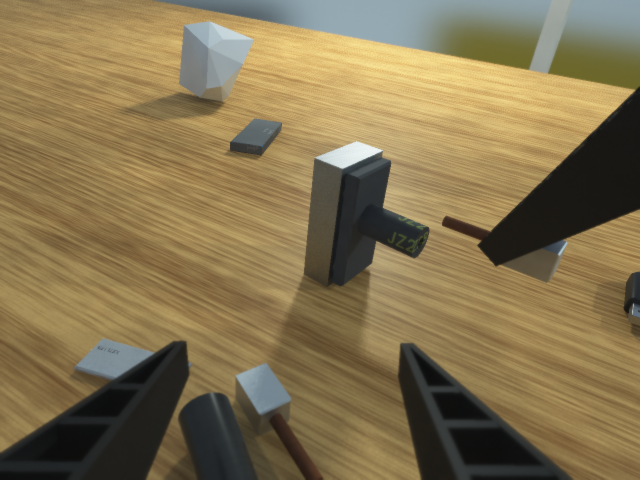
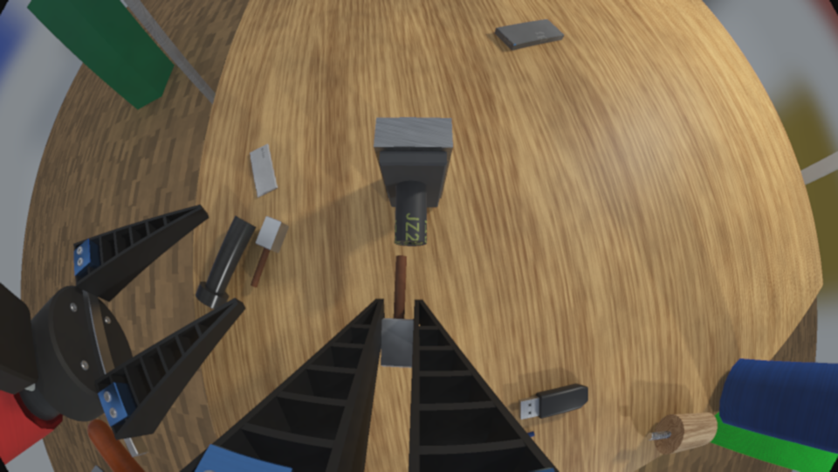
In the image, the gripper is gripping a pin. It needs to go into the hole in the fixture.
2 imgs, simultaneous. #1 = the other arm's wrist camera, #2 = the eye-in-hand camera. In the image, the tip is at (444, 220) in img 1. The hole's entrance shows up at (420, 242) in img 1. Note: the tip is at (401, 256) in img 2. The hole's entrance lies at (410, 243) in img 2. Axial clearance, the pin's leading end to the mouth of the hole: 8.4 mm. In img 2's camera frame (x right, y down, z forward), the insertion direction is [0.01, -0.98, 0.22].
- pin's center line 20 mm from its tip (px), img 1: (493, 238)
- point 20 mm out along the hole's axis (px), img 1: (464, 261)
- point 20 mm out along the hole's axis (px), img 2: (409, 286)
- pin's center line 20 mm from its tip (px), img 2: (399, 306)
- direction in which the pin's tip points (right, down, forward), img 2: [0.03, -0.97, 0.26]
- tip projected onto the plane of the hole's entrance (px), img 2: (401, 235)
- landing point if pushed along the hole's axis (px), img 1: (425, 213)

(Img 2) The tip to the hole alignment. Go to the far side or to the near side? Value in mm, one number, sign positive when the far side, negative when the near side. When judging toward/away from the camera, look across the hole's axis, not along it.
15.6

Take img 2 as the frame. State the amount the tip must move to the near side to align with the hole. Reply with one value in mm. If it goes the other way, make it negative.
-15.6

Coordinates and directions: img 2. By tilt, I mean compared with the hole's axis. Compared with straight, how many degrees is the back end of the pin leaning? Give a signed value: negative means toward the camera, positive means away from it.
-3°

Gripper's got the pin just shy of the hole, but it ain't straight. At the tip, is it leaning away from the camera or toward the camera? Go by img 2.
Away

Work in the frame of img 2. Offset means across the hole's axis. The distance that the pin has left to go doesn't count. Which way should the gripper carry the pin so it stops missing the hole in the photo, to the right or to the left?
It should carry it to the right.

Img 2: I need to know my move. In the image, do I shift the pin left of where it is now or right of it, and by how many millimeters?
Right of it, 3.8 mm

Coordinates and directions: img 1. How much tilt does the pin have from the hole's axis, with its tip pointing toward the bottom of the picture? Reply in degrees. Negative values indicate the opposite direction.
2

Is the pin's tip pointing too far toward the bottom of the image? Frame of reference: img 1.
Yes
